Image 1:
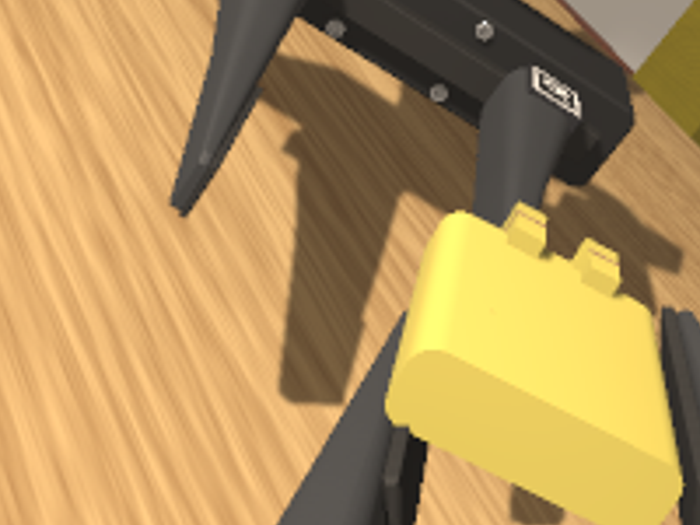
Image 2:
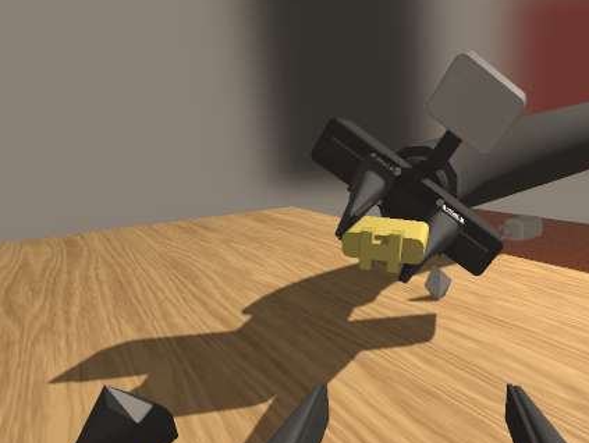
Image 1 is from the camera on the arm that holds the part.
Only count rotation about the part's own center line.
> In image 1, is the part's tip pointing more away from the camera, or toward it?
away

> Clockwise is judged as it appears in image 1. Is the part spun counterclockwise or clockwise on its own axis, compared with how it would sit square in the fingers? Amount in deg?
clockwise, 30.0°
